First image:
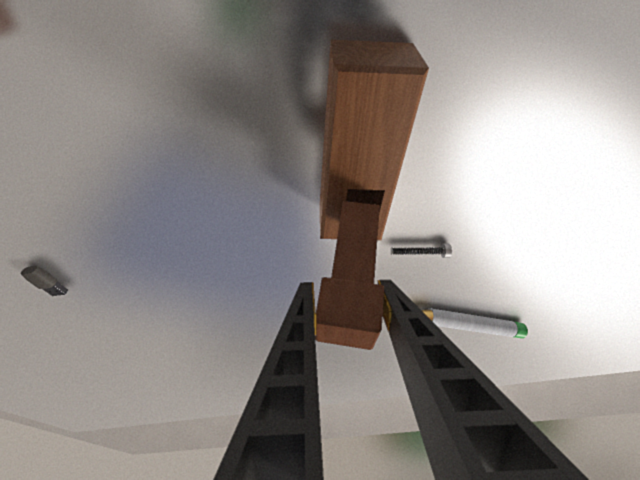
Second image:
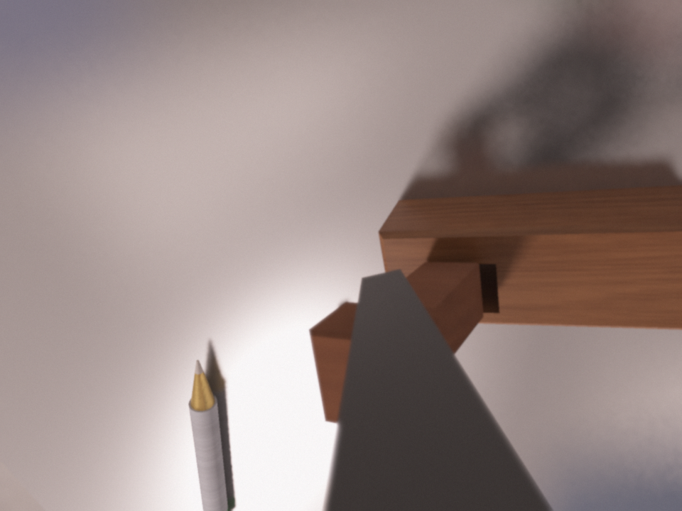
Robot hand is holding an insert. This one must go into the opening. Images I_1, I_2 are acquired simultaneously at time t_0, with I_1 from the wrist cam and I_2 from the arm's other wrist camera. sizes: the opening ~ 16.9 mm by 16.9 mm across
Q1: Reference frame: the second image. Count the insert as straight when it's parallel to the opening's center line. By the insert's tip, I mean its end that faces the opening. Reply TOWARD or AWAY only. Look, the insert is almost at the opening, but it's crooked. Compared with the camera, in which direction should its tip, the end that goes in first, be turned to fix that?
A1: TOWARD
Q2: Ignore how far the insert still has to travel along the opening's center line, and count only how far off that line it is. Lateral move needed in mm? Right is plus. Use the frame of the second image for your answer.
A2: 4.1 mm
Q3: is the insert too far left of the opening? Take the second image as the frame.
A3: yes
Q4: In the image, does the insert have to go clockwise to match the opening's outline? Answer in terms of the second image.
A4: Yes.
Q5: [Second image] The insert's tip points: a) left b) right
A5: b
